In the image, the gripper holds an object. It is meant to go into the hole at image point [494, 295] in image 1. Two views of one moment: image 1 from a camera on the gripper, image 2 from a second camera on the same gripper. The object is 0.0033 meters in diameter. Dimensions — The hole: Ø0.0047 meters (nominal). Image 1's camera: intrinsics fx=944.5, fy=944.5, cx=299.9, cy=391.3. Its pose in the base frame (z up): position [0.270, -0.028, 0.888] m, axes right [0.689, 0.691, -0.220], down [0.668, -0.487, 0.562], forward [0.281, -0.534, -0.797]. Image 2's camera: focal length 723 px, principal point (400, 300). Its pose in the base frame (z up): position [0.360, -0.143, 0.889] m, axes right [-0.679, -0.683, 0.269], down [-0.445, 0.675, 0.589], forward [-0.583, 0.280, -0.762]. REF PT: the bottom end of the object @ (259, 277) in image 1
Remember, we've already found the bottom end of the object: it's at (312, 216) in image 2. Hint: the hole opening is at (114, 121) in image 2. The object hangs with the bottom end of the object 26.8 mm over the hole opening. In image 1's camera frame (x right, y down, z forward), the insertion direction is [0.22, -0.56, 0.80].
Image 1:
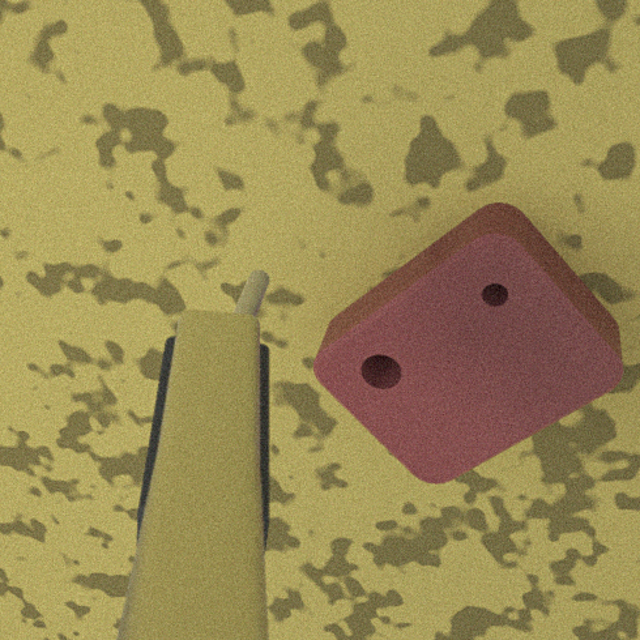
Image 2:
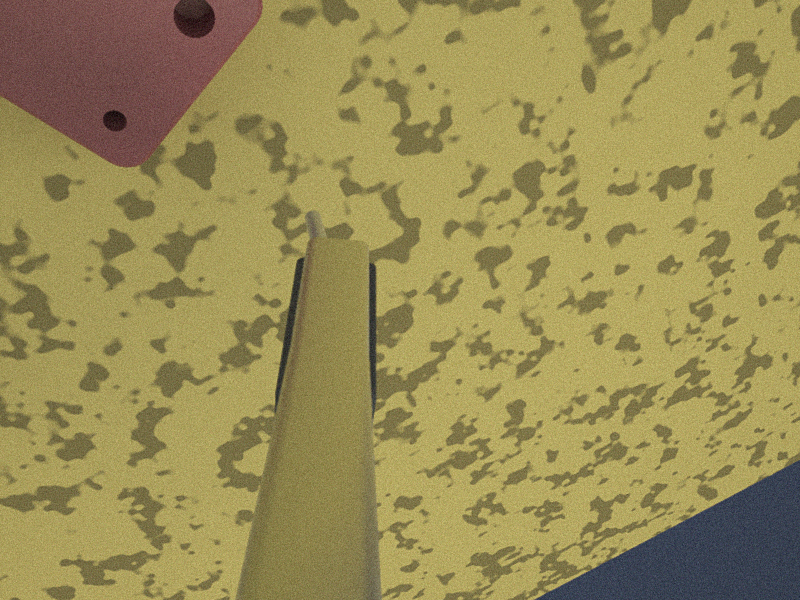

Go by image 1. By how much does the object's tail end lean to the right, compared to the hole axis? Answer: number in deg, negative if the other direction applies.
3

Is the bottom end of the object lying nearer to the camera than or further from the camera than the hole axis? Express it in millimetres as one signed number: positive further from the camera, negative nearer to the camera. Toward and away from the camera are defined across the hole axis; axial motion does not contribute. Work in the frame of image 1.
-5
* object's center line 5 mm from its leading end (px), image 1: (253, 294)
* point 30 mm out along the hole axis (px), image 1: (484, 389)
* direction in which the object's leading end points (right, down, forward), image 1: [0.17, -0.59, 0.79]
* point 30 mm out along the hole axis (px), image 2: (109, 189)
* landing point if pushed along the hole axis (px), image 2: (292, 158)
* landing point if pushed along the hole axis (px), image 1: (298, 207)

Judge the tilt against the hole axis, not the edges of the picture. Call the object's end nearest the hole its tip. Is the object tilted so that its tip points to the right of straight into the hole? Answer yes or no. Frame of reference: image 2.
yes
